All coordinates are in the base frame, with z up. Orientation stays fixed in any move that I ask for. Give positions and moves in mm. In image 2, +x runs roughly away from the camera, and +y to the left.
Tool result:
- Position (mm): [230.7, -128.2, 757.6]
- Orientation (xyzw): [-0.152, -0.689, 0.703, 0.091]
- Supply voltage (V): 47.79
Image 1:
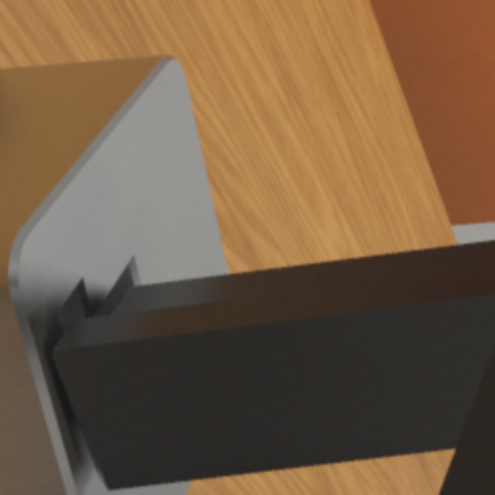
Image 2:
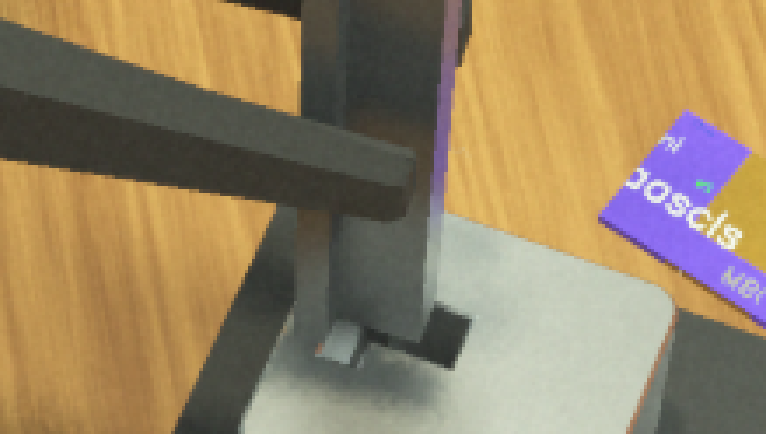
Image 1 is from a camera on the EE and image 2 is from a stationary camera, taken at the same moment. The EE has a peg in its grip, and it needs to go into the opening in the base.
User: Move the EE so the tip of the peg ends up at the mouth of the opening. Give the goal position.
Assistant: [229.1, -132.0, 757.1]
